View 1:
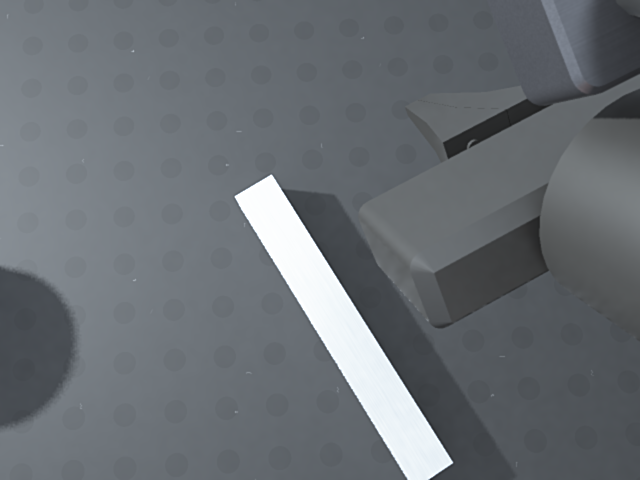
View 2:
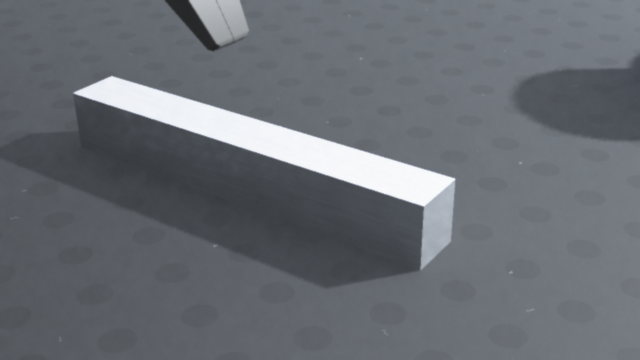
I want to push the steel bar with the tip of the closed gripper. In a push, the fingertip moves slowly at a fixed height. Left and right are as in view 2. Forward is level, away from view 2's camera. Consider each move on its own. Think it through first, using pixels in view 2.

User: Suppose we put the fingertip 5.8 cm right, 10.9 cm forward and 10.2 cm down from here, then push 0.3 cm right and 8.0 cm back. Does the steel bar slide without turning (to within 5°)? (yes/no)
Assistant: Center of mass: (246, 161)
Path: (394, 172) to (417, 276)
Looking along the push, its line passes 6.5 cm left of the center of mass.
Pushing on the left turns it clockwise.
Answer: no

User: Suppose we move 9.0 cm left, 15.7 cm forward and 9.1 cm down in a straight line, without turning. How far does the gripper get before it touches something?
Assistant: Path of the gripper's tip: (230, 43) to (85, 110)
Height above the table: 10.6 cm to 1.4 cm
After 17.0 cm, a finger hits the steel bar at (102, 102).
Answer: About 17.0 cm

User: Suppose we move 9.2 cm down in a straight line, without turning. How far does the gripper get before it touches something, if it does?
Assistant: Path of the gripper's tip: (230, 43) to (246, 303)
Height above the table: 10.6 cm to 1.4 cm
Nothing is in the way.
Answer: All the way
